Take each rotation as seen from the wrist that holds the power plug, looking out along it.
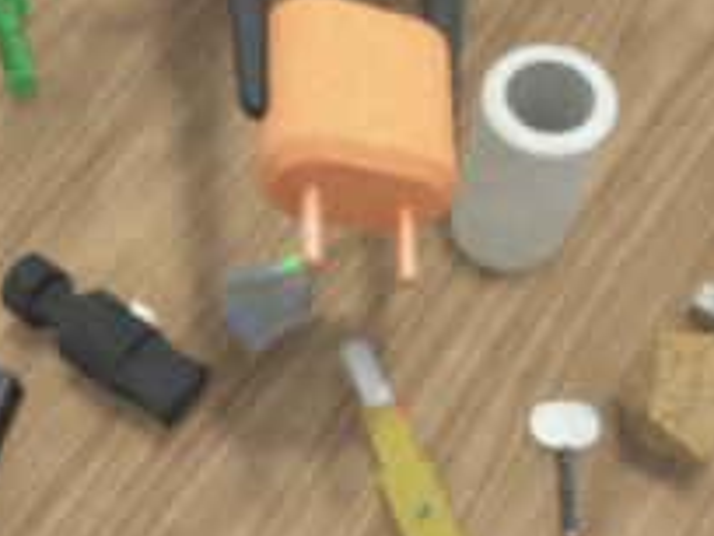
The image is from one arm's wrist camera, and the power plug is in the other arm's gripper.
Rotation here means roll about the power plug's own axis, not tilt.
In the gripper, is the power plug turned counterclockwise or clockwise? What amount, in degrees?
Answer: 12 degrees clockwise
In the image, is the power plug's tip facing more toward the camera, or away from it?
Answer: Toward
